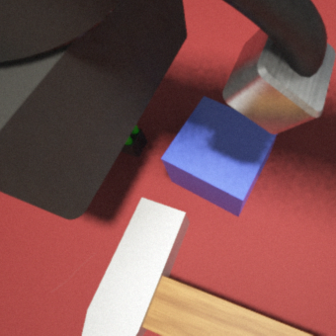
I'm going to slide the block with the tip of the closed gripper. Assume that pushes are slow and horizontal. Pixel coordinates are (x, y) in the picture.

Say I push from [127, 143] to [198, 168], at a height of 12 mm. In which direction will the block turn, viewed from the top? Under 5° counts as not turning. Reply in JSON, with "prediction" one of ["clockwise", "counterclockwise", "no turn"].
{"prediction": "counterclockwise"}
